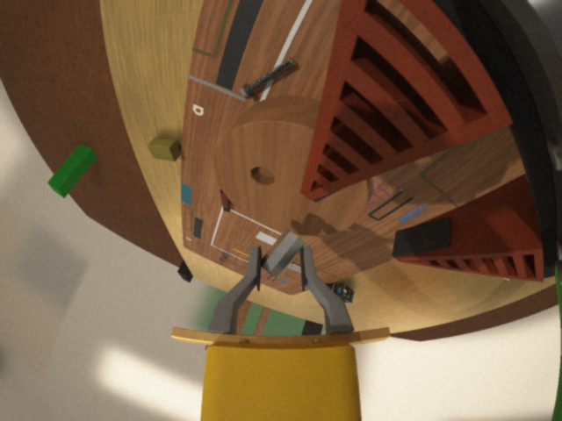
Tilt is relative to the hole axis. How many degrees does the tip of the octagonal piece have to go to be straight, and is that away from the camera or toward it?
28°, away from the camera
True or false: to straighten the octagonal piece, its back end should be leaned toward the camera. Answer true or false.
true
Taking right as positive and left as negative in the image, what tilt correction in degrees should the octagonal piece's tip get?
-17°
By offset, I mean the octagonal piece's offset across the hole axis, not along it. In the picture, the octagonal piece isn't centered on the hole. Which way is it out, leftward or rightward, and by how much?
Rightward, 37 mm
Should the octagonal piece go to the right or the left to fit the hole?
It should go to the left.
